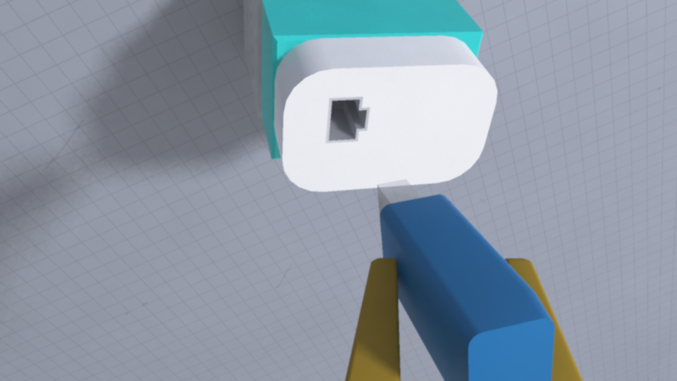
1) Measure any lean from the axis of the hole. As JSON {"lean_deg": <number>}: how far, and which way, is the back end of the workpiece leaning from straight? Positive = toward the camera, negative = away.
{"lean_deg": 15.0}
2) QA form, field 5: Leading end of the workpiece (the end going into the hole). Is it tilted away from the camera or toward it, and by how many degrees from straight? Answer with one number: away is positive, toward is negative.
15.0°
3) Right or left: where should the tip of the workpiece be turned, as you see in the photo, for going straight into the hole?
right
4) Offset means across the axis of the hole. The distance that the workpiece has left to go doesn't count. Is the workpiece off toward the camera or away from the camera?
away from the camera
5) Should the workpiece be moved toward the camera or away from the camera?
toward the camera
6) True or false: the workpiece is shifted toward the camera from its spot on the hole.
False
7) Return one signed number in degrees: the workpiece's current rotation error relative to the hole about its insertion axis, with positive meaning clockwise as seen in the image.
-6.7
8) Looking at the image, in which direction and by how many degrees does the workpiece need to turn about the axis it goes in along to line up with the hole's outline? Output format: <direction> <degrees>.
clockwise 6.7
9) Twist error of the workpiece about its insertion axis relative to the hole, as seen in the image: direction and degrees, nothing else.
counterclockwise 6.7°
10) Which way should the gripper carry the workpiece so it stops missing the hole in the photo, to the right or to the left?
It should carry it to the left.
